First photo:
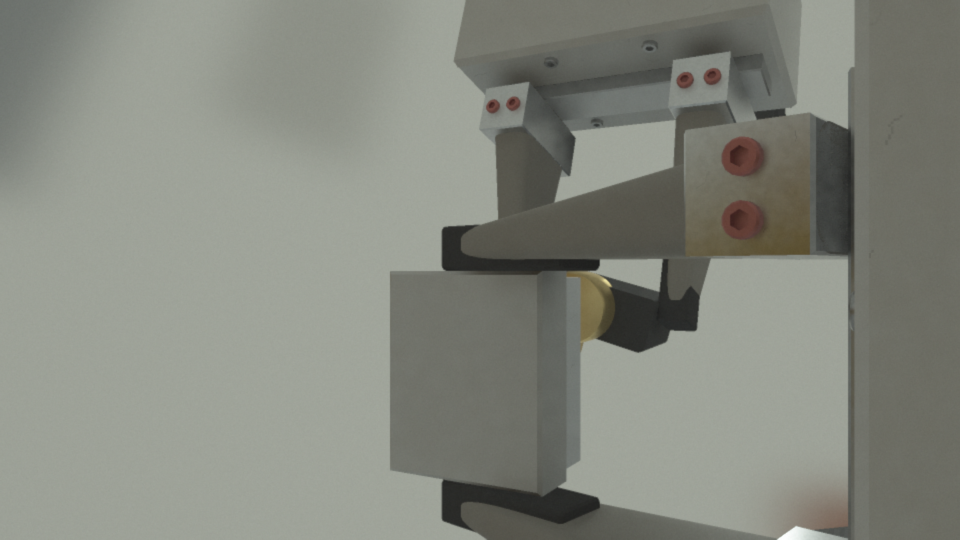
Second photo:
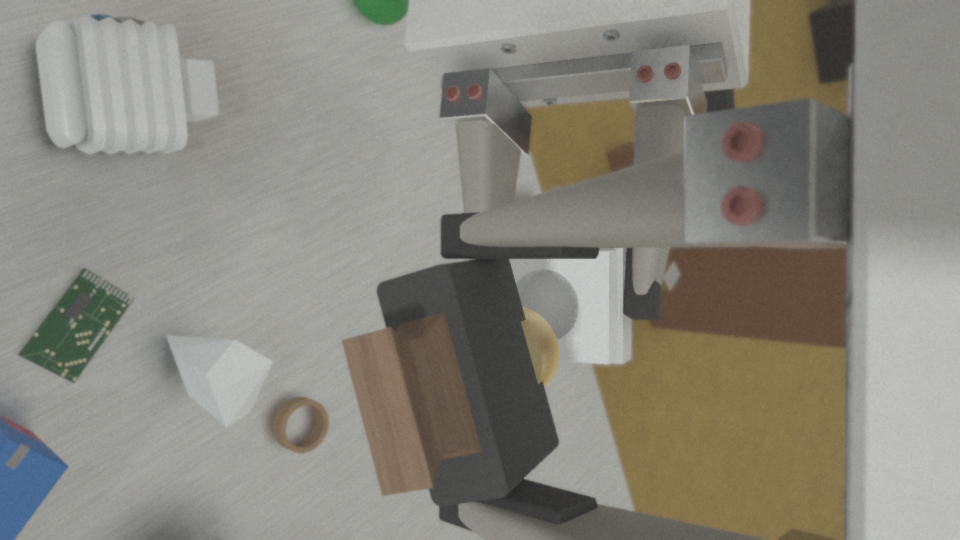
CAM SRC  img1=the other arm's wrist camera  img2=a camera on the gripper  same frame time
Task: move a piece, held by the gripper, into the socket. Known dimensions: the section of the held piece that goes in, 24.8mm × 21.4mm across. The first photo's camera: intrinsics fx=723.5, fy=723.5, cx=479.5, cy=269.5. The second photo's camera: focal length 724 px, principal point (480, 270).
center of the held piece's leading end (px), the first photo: (569, 308)
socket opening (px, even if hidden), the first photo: (514, 363)
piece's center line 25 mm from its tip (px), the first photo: (596, 304)
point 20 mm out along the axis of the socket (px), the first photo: (550, 355)
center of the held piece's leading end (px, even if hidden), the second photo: (517, 350)
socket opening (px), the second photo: (543, 305)
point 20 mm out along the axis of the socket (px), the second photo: (519, 311)
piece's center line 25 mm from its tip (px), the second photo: (472, 371)
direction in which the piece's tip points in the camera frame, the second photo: [0.41, -0.07, 0.91]
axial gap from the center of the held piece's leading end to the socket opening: 48.2 mm
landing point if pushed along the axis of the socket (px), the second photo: (576, 329)
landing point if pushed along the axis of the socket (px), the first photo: (489, 317)

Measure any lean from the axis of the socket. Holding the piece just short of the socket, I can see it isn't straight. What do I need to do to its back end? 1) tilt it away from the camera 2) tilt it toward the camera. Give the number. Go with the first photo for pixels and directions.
2

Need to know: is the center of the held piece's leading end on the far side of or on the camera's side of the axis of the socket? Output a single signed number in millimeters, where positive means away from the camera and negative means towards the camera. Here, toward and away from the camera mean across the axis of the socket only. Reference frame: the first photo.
4.4

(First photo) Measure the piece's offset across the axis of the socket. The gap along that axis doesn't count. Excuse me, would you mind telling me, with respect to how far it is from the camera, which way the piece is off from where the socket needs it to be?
Too far from the camera

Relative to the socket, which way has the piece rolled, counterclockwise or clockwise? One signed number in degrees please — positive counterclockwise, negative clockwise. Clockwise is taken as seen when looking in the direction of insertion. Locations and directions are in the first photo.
15
